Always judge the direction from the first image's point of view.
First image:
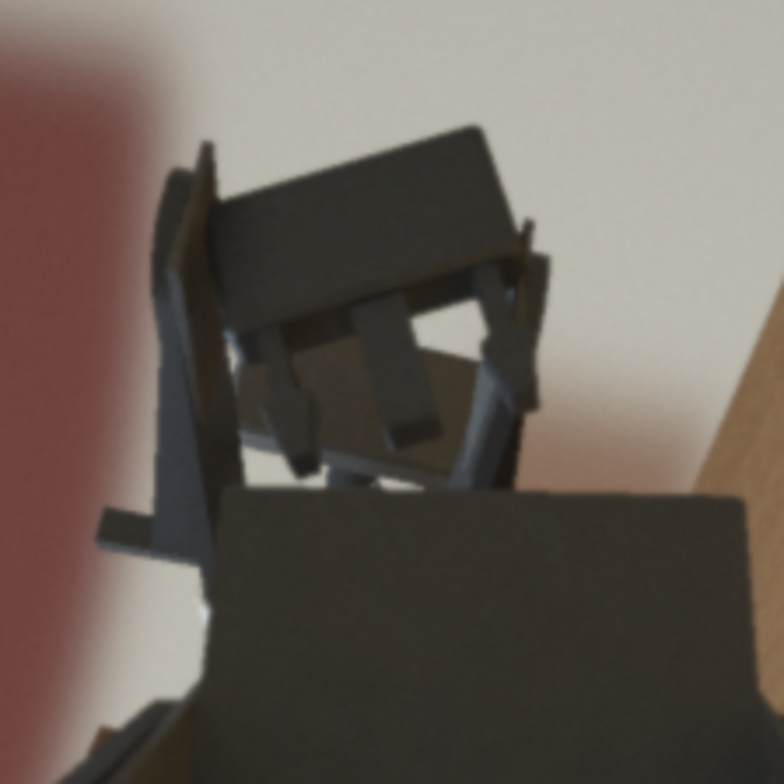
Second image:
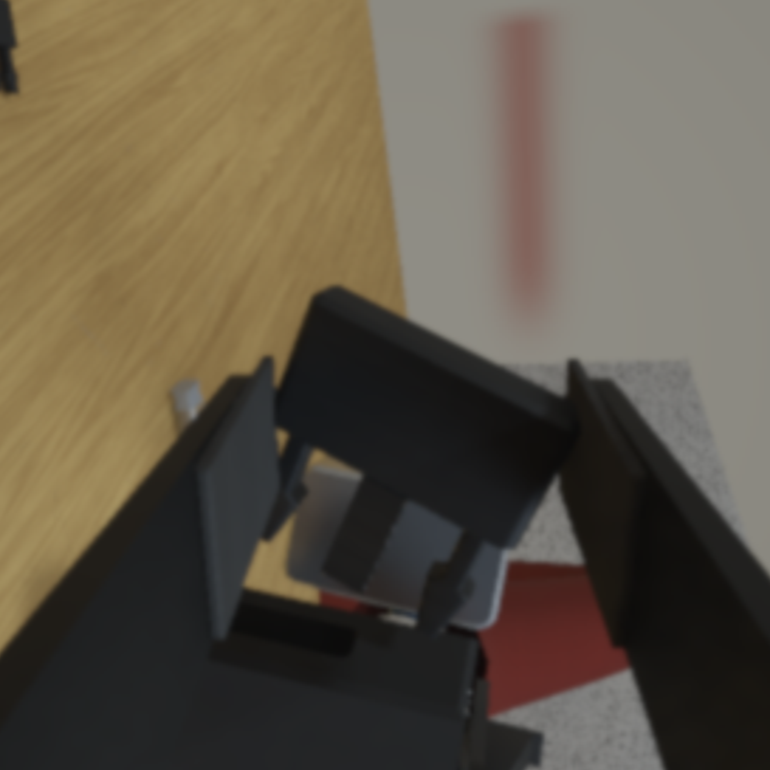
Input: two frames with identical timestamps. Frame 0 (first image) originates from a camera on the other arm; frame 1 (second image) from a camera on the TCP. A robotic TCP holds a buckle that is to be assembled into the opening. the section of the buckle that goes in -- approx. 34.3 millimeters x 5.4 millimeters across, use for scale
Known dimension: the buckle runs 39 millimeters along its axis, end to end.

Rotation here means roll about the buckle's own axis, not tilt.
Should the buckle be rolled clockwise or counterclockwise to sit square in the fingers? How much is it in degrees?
Clockwise, 17°
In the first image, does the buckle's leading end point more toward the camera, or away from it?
Toward
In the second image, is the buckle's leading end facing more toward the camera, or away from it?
Away
